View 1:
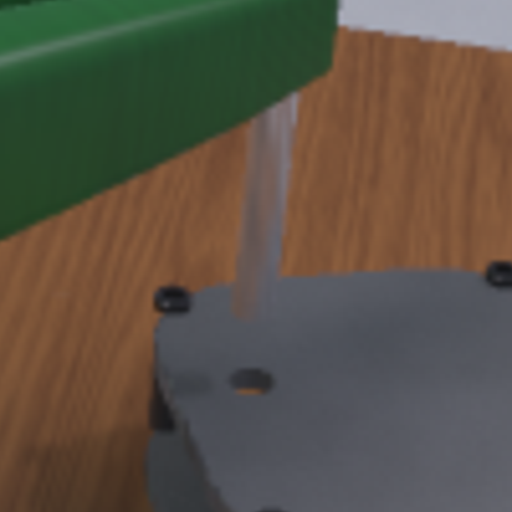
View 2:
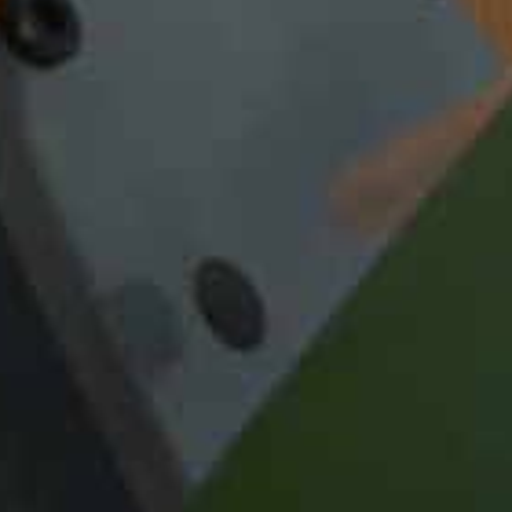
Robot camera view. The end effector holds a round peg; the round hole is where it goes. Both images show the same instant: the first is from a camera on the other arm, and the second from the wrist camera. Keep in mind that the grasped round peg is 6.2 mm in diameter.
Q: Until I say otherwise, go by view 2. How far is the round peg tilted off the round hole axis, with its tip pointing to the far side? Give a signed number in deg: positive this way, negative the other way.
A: 0
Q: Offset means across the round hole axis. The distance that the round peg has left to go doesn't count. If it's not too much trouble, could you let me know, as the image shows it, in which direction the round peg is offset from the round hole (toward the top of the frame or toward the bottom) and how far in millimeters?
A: Toward the top of the frame, 1.3 mm
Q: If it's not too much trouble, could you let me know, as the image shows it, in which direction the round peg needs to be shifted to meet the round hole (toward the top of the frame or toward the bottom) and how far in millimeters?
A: Toward the bottom of the frame, 1.3 mm
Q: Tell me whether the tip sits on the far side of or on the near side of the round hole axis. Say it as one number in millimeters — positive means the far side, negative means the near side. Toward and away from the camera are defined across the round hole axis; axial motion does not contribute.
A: -0.5
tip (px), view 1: [252, 310]
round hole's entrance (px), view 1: [252, 381]
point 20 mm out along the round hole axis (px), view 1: [264, 266]
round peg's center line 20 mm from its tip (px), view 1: [265, 190]
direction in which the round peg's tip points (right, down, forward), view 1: [-0.10, 0.77, 0.63]
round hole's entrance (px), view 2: [230, 304]
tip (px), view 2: [359, 208]
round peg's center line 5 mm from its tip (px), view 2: [421, 173]
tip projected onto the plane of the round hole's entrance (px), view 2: [216, 288]
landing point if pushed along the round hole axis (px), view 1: [245, 376]
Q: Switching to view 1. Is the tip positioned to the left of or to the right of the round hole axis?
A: left
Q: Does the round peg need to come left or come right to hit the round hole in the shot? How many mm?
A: Right, 1.0 mm
